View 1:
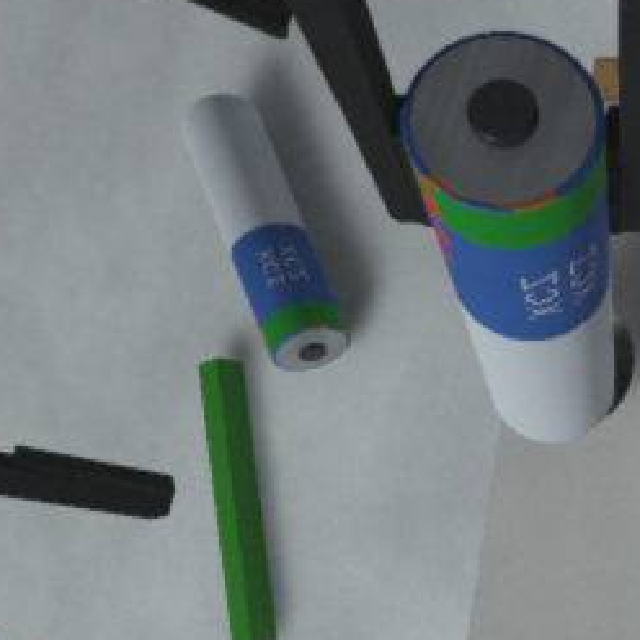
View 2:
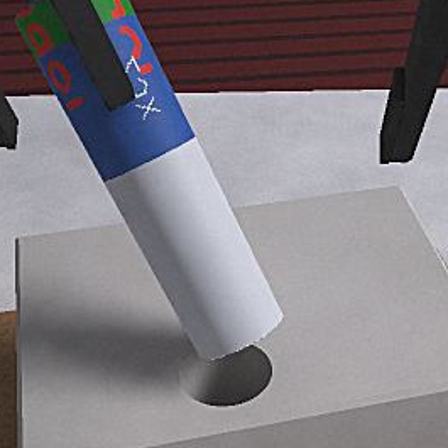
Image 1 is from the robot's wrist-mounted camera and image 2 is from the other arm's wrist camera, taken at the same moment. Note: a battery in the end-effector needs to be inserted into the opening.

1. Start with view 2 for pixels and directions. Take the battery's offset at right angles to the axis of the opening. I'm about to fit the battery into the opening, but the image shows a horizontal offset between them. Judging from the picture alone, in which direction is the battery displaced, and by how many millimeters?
Right, 4 mm.

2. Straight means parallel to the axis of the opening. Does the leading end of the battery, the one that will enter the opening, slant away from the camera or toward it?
toward

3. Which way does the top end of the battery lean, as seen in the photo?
Left

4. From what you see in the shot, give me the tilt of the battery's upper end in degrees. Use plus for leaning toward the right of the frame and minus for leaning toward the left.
-21°

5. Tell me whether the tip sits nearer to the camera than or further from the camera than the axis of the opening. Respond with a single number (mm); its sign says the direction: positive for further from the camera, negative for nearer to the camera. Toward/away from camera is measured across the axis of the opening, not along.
1
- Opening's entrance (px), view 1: (582, 365)
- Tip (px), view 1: (553, 384)
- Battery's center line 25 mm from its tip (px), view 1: (539, 311)
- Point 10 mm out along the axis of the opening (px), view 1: (544, 354)
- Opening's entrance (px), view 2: (225, 372)
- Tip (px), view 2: (241, 336)
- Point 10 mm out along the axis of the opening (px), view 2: (221, 335)
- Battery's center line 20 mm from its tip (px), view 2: (193, 243)
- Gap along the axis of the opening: 8 mm
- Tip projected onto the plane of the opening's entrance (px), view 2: (244, 365)
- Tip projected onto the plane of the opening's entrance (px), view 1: (583, 391)
